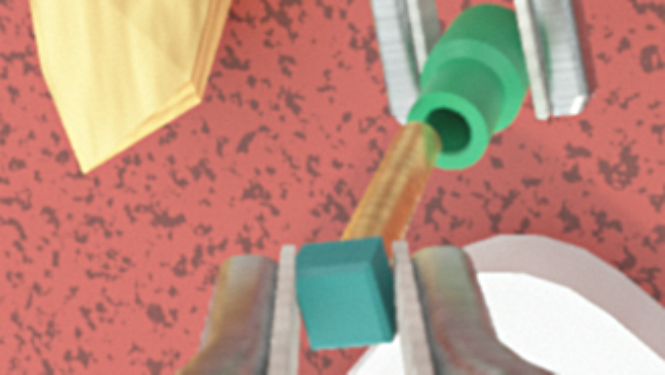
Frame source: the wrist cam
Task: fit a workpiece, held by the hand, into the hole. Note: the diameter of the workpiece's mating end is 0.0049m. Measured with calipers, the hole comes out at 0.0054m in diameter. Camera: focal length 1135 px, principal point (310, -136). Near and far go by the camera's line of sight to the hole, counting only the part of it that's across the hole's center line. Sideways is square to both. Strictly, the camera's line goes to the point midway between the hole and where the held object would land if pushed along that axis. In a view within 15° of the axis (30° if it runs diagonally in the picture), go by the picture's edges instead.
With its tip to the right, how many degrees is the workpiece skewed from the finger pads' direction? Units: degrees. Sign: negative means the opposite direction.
17
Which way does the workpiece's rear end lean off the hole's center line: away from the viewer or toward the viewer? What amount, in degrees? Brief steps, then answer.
Tip at (417, 143)
30 mm back along its center line: (338, 310)
If it were straight, that would be at (313, 317)
The difference has a component of 19.0 px toward the viewer
At about 9.88 px/mm, that's 19.0 / 9.88 = 1.9 mm
Its rear end leans asin(1.9 / 30) = 4° that way, so its tip points away from the viewer
=> Toward, 4°
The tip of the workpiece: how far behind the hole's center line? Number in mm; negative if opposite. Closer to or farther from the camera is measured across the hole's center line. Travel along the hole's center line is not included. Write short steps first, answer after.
Tip at (417, 143), hole at (446, 131)
Gap along the axis ≈ 3.2 mm
Pushed straight in, it lands at (426, 129)
Its miss has a component of 9.1 px away from the viewer
Scale that way ≈ 8.11 px/mm
Offset = 9.1 / 8.11 = 1.1 mm
=> 1.1
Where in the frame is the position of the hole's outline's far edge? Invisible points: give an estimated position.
(435, 150)
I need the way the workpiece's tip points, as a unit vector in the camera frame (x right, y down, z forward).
[0.30, -0.21, 0.93]
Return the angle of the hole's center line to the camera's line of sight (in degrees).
31°
